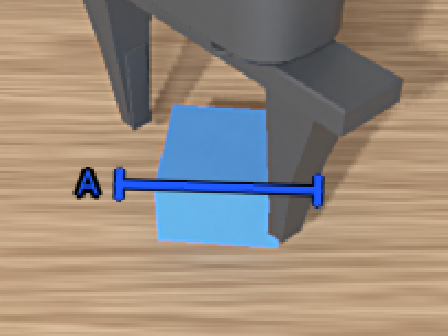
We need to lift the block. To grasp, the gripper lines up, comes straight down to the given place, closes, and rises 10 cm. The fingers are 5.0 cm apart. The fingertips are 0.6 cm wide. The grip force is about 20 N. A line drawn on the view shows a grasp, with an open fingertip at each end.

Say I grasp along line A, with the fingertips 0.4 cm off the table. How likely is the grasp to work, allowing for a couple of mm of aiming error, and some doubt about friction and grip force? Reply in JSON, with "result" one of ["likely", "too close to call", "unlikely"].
{"result": "likely"}
